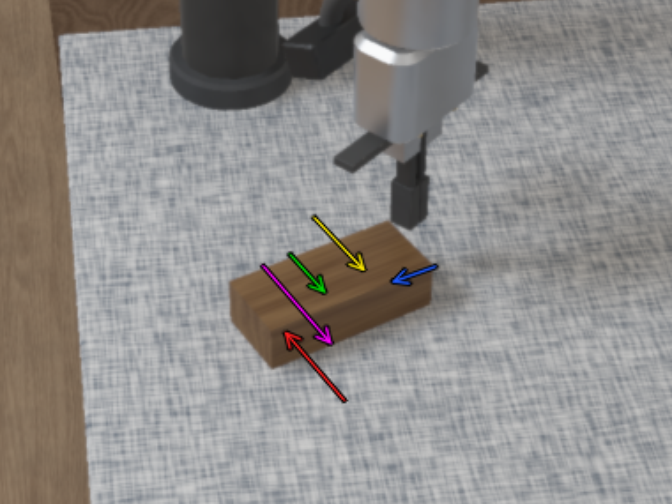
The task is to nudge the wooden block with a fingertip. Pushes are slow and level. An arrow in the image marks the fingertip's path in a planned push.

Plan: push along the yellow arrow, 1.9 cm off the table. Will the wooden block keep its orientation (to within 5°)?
No
